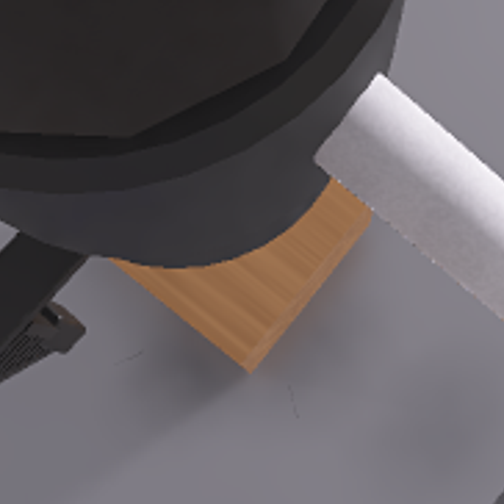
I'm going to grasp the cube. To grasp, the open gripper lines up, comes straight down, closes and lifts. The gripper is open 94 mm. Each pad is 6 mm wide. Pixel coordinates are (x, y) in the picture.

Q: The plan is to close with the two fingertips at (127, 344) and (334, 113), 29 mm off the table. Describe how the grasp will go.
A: It's held firmly, and lifts cleanly.
